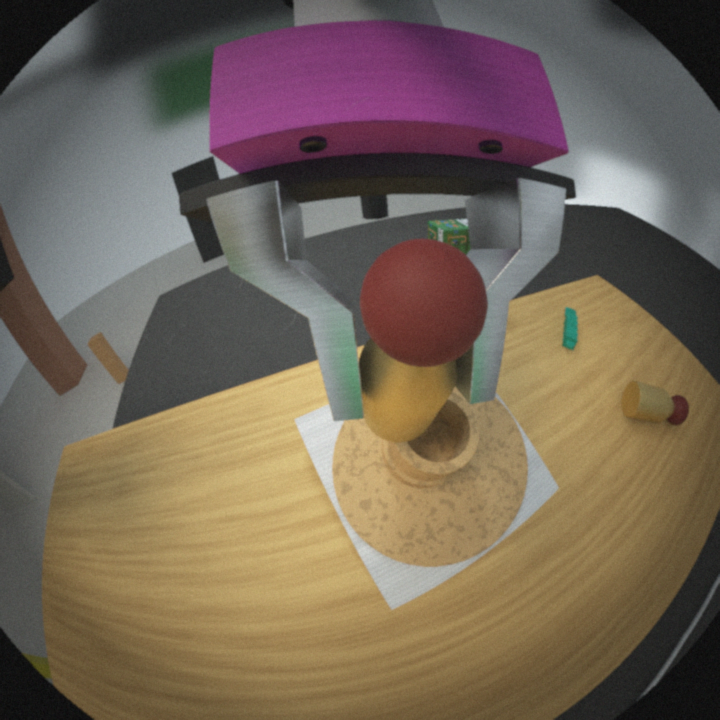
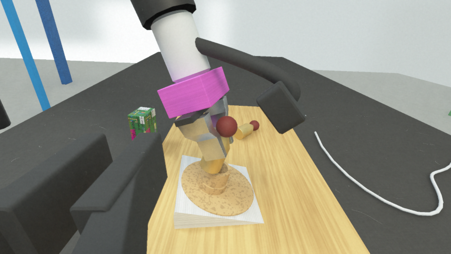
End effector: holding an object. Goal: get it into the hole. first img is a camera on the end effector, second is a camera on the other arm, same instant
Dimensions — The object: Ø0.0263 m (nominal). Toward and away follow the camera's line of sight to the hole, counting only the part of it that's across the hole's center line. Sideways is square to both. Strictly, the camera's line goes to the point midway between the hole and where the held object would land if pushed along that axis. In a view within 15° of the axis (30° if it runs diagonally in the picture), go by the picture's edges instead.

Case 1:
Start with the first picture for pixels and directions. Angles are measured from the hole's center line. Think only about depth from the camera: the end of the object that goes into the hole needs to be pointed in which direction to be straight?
Toward the camera
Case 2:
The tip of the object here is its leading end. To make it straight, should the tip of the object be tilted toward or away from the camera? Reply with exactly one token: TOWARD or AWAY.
TOWARD
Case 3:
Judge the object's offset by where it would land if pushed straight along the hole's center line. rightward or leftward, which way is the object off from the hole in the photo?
leftward
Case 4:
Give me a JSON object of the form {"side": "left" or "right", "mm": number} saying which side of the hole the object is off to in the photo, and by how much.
{"side": "left", "mm": 17.4}
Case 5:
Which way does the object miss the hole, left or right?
left
